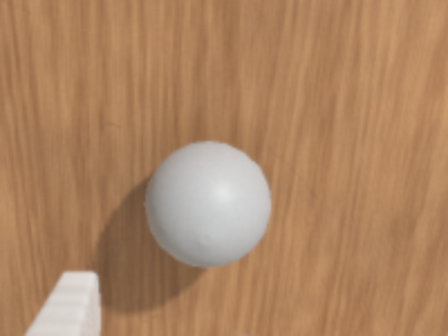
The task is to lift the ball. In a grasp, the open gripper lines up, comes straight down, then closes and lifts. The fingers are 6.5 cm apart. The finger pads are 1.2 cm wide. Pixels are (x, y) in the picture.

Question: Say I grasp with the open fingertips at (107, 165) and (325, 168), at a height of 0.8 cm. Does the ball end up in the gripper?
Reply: Yes.
